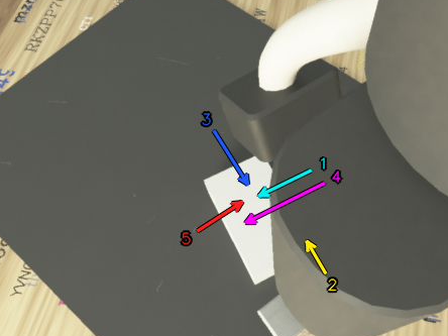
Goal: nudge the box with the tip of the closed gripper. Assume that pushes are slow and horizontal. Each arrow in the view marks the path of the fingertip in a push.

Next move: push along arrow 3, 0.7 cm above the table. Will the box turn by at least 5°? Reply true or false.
false
